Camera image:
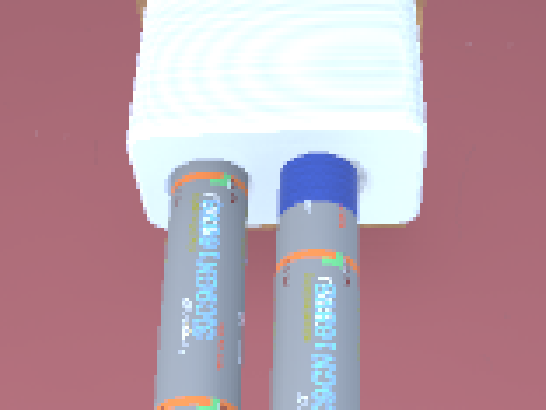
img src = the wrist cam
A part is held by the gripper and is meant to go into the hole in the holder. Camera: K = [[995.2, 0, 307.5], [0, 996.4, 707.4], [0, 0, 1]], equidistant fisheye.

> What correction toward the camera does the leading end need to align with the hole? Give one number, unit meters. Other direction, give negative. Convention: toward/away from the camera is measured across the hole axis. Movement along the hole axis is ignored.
-0.0033
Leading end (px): x=319, y=174
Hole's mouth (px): x=327, y=183
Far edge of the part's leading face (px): x=319, y=194
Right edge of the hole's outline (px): x=367, y=183
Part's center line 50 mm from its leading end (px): x=315, y=386
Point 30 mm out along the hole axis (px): x=328, y=302

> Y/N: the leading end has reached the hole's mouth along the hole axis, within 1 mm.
Yes
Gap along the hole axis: 0.0002 m
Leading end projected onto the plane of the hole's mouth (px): x=319, y=173
